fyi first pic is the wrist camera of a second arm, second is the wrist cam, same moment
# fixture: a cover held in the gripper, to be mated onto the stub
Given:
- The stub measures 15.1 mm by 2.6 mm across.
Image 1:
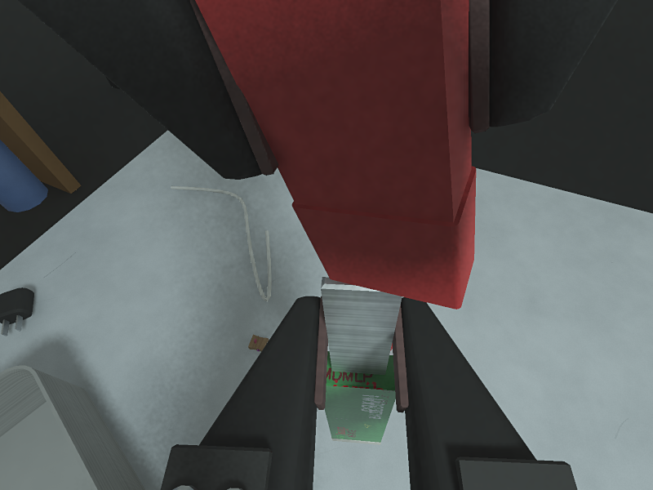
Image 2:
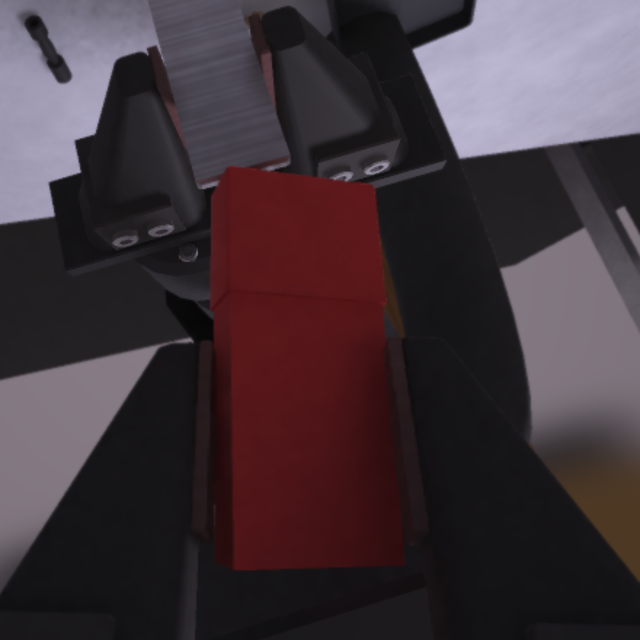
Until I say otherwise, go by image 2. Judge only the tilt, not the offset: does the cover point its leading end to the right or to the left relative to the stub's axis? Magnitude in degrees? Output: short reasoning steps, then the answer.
Leading end at [291, 190]
50 mm back along its center line: [307, 556]
If it were straight, that would be at [408, 543]
The difference has a component of 99.6 px to the left
At about 8.24 px/mm, that's 99.6 / 8.24 = 12.1 mm
Its back end leans asin(12.1 / 50) = 14° that way, so its leading end points to the right
Answer: Right, 14°

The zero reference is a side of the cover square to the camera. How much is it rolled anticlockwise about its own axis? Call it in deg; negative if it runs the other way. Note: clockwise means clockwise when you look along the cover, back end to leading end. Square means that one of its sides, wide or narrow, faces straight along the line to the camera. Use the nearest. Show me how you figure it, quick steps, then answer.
Across its leading end, its midline runs from [218, 181] to [360, 199]
Square to the camera, that would run from [216, 194] to [368, 186]
So it's rolled about 22° clockwise
Answer: -22

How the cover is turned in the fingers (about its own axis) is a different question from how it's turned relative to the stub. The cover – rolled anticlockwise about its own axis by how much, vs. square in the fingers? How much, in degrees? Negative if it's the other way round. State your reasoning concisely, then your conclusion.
Across its leading end, its midline runs from [218, 181] to [360, 199]
Square in the fingers, that would run from [216, 194] to [367, 186]
So it's rolled about 21° clockwise
Answer: -21

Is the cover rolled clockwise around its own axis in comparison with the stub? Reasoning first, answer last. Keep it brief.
Across its leading end, its midline runs from [218, 181] to [360, 199]
Matched to the stub, that would run from [216, 194] to [367, 186]
So it's rolled about 21° clockwise
Answer: Yes

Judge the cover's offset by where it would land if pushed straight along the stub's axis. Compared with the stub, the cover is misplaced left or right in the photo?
Right

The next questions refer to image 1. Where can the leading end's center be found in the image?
[397, 268]

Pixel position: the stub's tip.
[361, 282]

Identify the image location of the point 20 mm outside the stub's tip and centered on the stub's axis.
[364, 203]

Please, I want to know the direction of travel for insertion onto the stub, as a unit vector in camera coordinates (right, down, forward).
[0.05, 0.63, 0.78]

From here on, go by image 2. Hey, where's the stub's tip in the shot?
[244, 175]

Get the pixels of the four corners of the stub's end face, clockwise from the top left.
[201, 185], [287, 161], [287, 165], [202, 189]

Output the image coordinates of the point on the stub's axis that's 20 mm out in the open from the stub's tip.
[280, 294]

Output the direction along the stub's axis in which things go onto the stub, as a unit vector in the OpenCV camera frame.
[-0.24, -0.90, 0.37]

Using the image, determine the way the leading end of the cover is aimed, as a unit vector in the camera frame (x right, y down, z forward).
[0.00, -0.93, 0.37]

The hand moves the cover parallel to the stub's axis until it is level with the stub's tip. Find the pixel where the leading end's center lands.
[282, 164]

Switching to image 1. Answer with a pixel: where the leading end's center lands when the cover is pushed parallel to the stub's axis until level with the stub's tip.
[395, 283]

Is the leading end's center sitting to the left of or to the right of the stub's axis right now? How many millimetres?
Right, 6.1 mm

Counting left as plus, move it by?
6.1 mm
